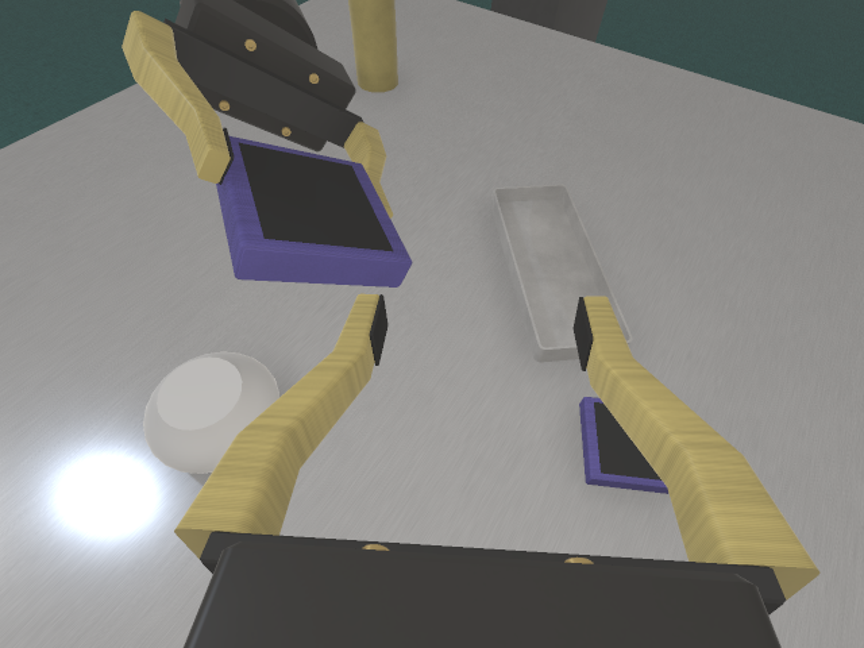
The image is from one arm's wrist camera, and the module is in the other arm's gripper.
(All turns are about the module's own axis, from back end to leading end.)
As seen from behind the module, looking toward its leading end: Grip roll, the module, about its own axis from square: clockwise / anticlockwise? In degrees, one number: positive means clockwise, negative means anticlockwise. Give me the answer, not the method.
+12
